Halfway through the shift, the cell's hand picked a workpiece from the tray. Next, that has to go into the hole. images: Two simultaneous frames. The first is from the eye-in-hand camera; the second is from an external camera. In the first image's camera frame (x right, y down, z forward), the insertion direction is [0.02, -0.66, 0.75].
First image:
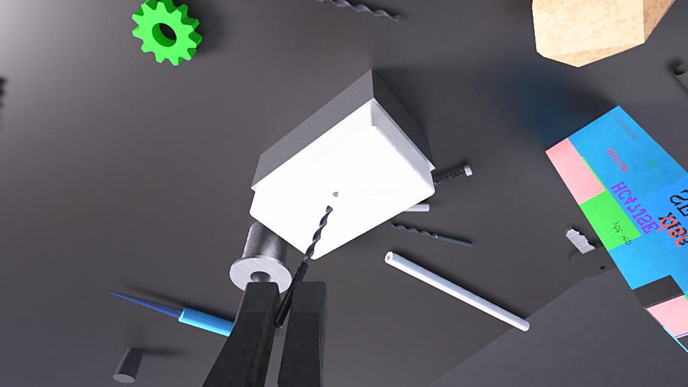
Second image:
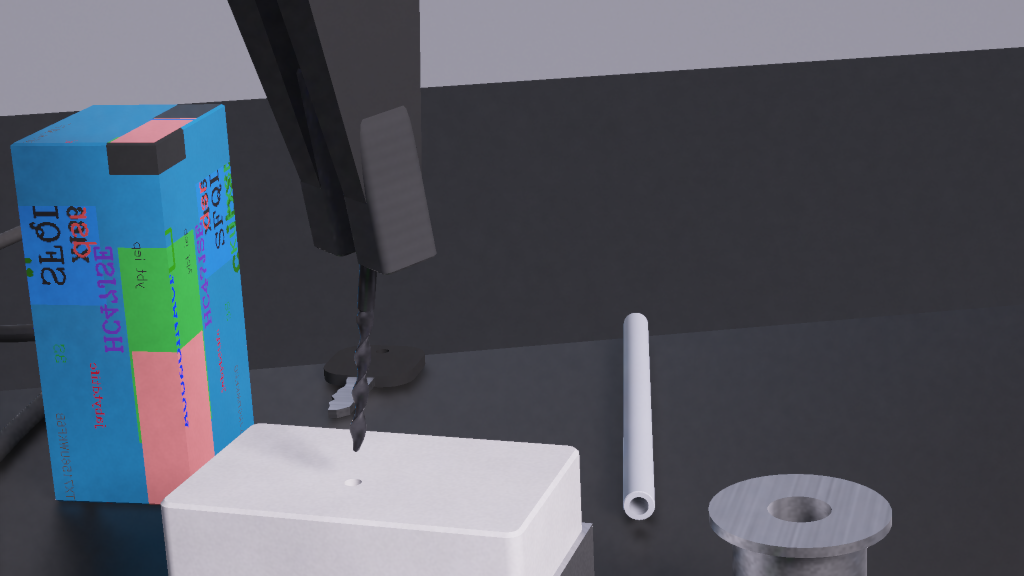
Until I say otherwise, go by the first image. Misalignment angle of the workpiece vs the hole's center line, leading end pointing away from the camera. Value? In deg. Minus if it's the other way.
-1
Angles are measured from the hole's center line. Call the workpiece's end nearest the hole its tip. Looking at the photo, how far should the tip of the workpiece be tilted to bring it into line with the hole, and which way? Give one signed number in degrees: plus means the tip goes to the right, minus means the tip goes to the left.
-15°
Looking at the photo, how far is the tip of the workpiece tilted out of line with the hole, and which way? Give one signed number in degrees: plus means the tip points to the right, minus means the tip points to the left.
15°
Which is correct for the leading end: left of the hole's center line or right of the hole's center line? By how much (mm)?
2.0 mm left
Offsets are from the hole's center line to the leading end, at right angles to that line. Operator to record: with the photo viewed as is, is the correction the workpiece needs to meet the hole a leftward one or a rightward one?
Rightward
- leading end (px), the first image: (330, 207)
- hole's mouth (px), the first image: (336, 194)
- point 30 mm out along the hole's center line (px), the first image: (333, 249)
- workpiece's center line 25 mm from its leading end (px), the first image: (309, 253)
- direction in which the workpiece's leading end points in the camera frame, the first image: [0.28, -0.64, 0.72]
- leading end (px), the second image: (356, 447)
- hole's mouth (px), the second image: (352, 482)
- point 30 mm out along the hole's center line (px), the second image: (341, 330)
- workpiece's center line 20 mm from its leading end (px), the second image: (362, 355)
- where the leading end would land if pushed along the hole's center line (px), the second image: (359, 485)
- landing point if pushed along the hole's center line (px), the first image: (331, 194)
